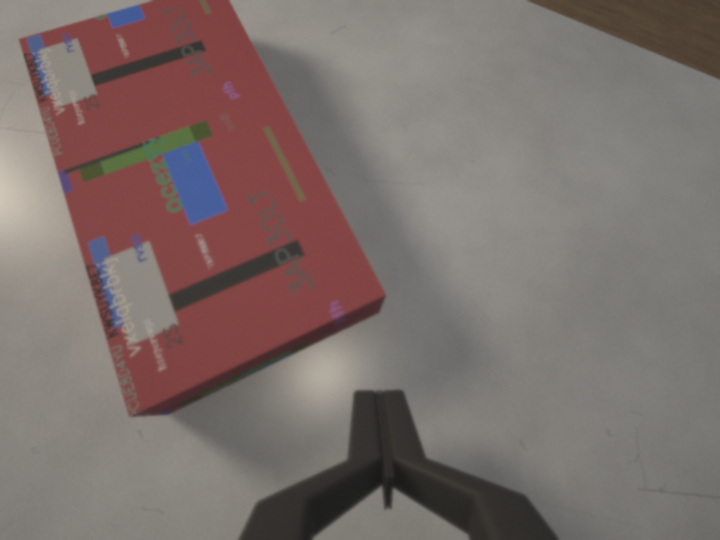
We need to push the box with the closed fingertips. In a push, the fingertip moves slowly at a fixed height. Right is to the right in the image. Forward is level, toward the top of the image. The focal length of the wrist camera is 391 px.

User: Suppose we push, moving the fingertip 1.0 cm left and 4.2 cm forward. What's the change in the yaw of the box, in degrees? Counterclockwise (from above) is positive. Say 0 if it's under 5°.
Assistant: 8

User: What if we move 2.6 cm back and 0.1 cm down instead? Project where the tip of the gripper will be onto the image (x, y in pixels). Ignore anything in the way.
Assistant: (379, 505)

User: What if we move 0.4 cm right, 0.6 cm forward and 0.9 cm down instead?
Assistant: (387, 384)
